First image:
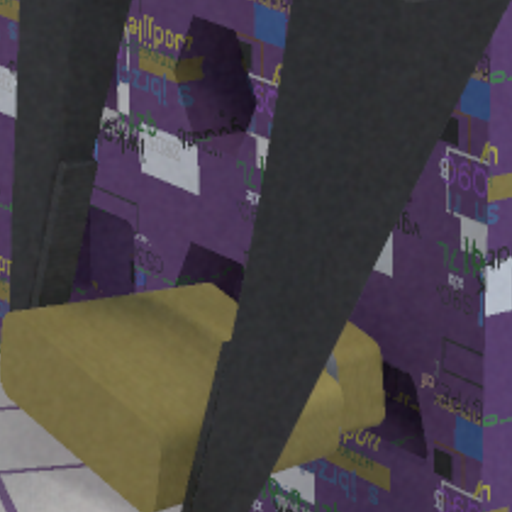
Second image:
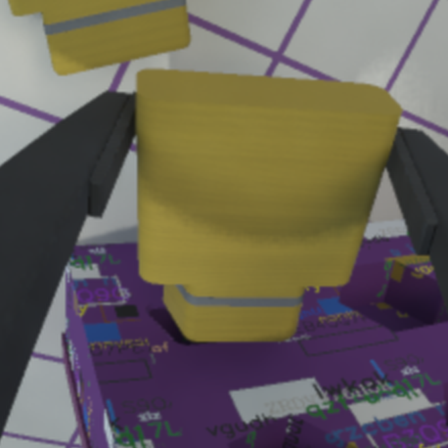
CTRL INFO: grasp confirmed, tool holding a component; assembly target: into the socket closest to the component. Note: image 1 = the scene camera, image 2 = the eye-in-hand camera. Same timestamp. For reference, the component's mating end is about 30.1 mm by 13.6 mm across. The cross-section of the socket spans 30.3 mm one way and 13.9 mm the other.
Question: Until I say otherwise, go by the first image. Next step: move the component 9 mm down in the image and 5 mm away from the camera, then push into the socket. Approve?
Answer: Not yet. Turn the component 11 degrees counterclockwise, as seen from its rear end. Then make that move, and slide it straight in.
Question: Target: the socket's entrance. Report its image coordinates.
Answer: (370, 398)
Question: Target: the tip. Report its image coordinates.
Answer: (338, 350)
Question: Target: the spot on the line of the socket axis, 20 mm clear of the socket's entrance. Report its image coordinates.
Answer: (274, 422)
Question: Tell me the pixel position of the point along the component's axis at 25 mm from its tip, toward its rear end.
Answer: (215, 379)
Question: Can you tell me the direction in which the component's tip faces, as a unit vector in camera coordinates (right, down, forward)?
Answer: [0.79, -0.23, 0.57]
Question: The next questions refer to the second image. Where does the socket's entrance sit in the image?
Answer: (220, 318)
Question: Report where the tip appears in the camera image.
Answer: (235, 321)
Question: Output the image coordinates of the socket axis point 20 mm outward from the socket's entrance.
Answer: (230, 245)
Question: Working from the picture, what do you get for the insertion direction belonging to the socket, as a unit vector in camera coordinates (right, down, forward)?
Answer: [-0.13, 0.94, 0.33]
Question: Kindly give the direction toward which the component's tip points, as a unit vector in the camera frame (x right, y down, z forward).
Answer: [-0.13, 0.94, 0.33]
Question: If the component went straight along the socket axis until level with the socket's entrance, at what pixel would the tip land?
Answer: (231, 347)
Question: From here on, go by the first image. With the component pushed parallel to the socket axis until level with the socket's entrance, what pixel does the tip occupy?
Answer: (373, 342)
